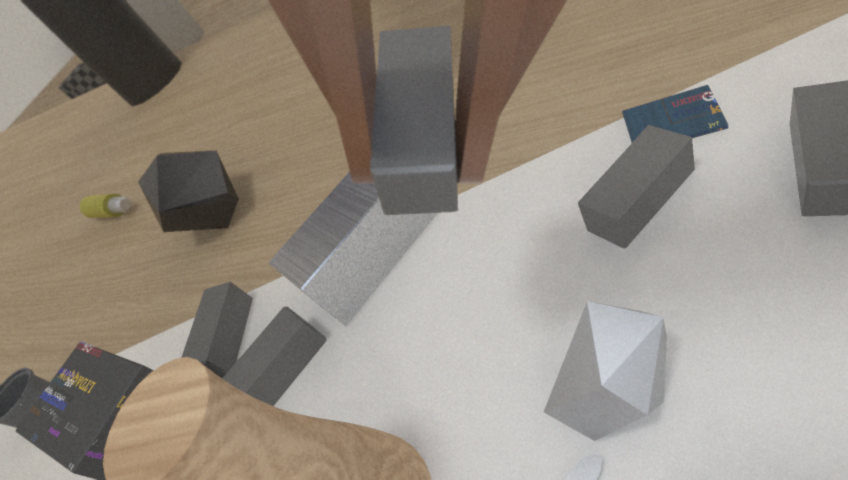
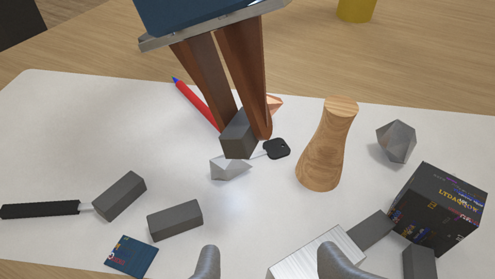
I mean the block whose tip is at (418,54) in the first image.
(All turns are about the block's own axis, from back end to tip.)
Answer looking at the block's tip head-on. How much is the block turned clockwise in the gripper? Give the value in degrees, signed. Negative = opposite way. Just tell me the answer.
6

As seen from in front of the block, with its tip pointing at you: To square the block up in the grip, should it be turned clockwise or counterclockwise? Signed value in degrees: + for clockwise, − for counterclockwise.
-6

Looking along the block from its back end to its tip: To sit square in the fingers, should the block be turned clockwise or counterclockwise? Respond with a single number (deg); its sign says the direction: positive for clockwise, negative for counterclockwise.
6
